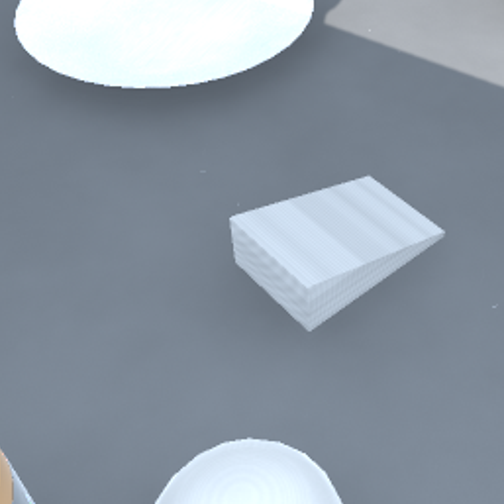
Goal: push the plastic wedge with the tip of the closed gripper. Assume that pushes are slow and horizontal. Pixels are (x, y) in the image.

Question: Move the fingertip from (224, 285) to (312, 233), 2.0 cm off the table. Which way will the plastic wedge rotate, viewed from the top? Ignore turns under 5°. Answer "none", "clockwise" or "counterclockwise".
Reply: none
